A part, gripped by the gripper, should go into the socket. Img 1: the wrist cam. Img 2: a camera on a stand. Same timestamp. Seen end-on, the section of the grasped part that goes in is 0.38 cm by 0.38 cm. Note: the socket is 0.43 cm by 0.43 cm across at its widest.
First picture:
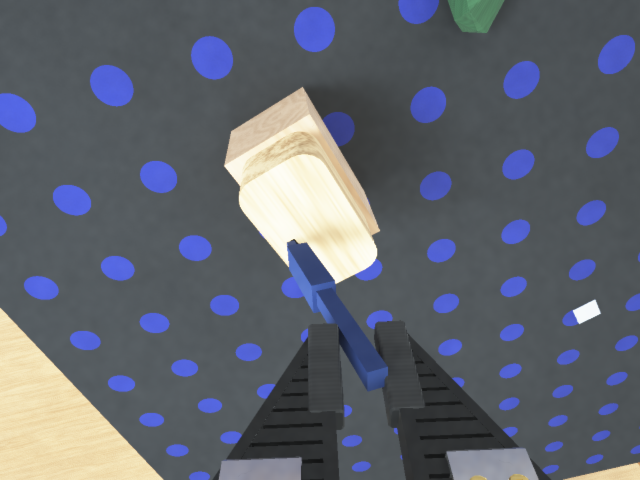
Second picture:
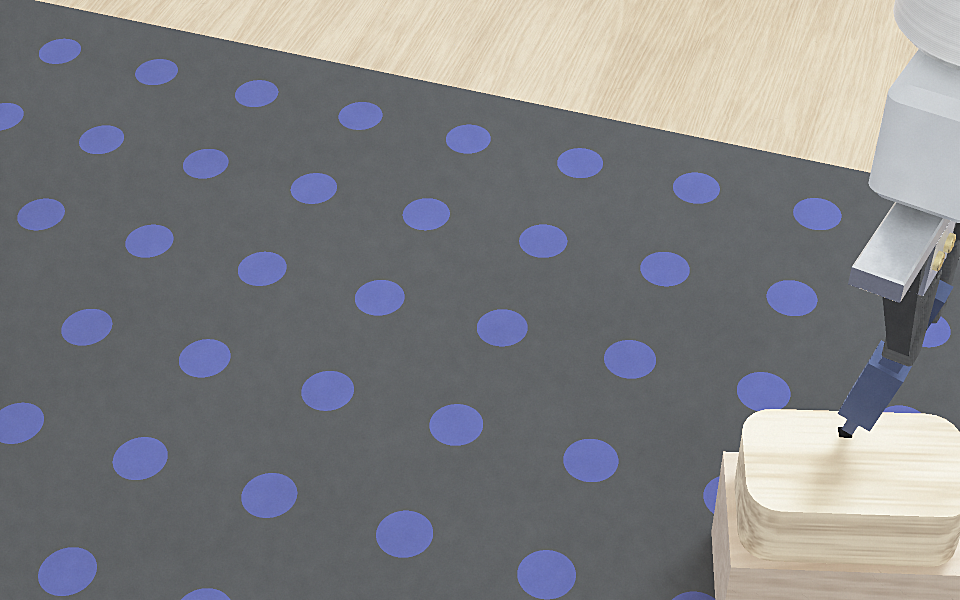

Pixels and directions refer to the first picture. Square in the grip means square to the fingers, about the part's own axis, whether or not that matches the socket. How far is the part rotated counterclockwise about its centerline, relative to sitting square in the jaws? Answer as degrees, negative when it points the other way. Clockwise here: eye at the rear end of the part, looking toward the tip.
2
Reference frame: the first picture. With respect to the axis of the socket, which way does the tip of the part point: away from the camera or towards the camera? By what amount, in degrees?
Away, 12 degrees
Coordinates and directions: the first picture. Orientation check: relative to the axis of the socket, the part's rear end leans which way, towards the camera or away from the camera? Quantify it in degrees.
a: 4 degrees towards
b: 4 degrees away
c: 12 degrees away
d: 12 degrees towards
d
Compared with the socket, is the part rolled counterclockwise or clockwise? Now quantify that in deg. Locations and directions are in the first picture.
Clockwise, 28 degrees
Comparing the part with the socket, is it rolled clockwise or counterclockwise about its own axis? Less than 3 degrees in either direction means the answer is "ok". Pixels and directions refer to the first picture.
Clockwise
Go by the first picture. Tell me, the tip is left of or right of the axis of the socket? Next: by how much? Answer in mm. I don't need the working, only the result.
Left, 1.1 mm
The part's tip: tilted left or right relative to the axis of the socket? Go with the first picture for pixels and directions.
Left
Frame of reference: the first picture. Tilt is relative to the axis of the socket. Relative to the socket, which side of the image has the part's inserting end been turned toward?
Left
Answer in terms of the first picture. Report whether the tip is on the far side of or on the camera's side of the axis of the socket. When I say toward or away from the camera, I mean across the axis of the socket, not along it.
Camera's side
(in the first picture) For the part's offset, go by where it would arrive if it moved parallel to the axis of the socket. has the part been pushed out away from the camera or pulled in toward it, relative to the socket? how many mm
pulled in toward the camera, 0.7 mm
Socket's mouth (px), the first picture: (293, 243)
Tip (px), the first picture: (290, 244)
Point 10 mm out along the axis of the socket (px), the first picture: (294, 257)
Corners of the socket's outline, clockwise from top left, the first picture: (286, 242), (294, 238), (299, 244), (291, 249)
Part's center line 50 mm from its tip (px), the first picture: (325, 298)
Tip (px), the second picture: (849, 427)
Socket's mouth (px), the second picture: (845, 432)
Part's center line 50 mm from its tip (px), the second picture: (893, 359)
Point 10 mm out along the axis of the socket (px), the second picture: (849, 411)
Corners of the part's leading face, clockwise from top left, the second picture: (846, 420), (857, 426), (852, 435), (841, 429)
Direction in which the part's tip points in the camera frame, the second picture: [-0.04, 0.46, 0.88]
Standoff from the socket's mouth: 1.6 mm
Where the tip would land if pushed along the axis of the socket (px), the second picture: (848, 431)
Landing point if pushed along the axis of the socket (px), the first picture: (290, 242)
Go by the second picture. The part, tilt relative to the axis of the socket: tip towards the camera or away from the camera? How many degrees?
Away, 15 degrees
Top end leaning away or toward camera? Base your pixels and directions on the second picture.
toward
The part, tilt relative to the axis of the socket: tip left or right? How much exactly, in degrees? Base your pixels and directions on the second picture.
Left, 9 degrees
